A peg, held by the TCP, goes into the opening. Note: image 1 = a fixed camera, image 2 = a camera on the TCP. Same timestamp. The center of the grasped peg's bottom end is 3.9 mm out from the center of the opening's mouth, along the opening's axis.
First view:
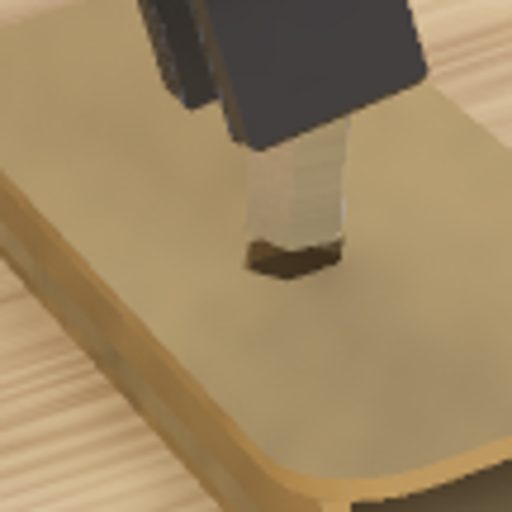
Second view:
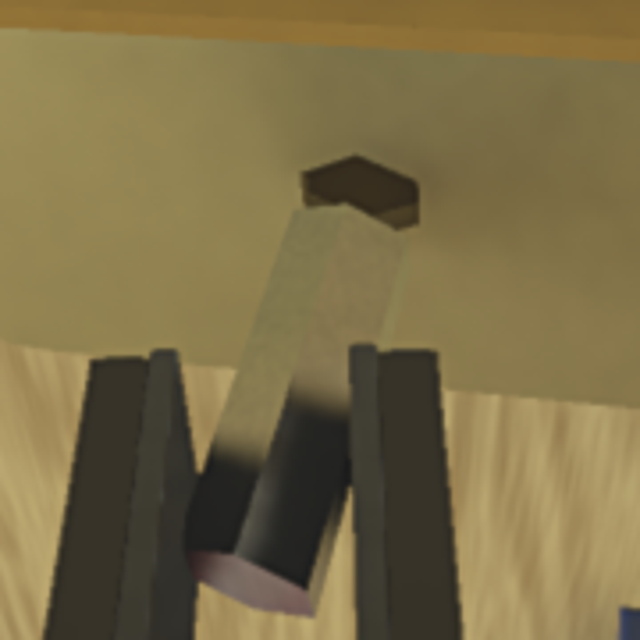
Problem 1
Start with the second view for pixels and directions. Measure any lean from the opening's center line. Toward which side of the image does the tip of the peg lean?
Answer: Right
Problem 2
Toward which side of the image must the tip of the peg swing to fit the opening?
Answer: Left
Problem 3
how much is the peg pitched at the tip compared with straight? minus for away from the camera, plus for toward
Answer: +8.1°
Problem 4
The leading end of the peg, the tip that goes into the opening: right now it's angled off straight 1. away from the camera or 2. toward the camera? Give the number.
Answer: 2
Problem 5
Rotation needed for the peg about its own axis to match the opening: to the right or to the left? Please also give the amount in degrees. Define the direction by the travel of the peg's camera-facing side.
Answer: 0.7° left
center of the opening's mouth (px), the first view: (293, 252)
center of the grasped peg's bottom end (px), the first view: (295, 220)
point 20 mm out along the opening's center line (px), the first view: (268, 85)
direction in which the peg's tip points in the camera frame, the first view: [-0.07, 0.84, 0.55]
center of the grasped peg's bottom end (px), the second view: (352, 240)
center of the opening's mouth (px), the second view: (360, 198)
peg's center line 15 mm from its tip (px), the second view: (298, 411)
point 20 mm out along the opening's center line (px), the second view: (330, 416)
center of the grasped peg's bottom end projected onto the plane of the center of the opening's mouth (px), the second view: (357, 202)
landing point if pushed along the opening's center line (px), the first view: (300, 252)
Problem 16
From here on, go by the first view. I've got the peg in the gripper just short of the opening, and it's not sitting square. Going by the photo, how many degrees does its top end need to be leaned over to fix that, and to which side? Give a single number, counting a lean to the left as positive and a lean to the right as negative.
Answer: 9.8°
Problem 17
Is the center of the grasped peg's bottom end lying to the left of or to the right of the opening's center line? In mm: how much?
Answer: 0.7 mm right
